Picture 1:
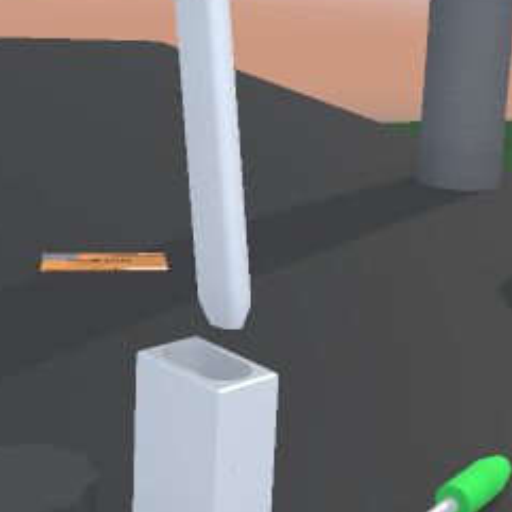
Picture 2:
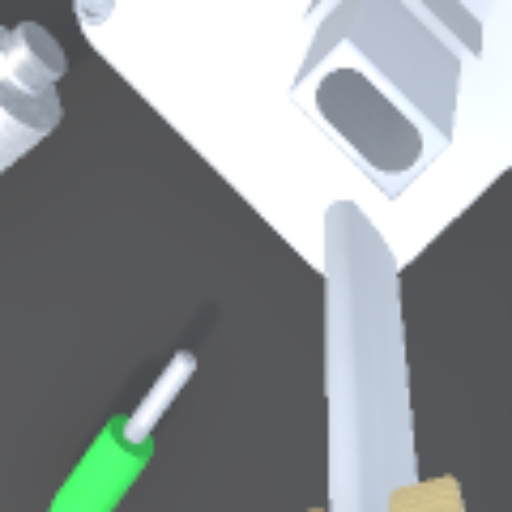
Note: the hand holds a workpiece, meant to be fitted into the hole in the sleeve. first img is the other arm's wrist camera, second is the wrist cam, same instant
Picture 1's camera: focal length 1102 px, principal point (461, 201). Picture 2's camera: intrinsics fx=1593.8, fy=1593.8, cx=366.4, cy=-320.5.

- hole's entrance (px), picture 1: (207, 361)
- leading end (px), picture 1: (226, 325)
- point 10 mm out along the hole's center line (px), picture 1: (209, 296)
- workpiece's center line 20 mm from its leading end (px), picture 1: (216, 199)
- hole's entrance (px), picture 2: (368, 120)
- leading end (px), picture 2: (359, 222)
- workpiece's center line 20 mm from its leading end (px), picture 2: (364, 312)
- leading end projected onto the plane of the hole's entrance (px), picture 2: (360, 219)
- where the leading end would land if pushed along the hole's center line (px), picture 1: (226, 330)
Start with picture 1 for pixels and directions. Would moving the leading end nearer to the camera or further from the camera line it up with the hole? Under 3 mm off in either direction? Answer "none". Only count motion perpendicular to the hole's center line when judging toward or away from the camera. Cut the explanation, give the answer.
nearer
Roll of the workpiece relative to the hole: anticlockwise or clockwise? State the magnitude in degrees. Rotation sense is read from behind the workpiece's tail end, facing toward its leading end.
clockwise, 9 degrees
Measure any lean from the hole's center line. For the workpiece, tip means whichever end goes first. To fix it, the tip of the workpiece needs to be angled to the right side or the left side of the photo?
It needs to be angled to the left side.
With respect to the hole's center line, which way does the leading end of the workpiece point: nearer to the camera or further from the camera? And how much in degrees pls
nearer, 8 degrees
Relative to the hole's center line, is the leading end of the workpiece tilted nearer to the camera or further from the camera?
nearer
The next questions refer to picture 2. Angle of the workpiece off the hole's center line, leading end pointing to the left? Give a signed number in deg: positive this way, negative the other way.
9
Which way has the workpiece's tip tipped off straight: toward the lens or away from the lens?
Toward the lens, by 5°.
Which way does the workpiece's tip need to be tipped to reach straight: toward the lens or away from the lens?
Away from the lens, by 5°.
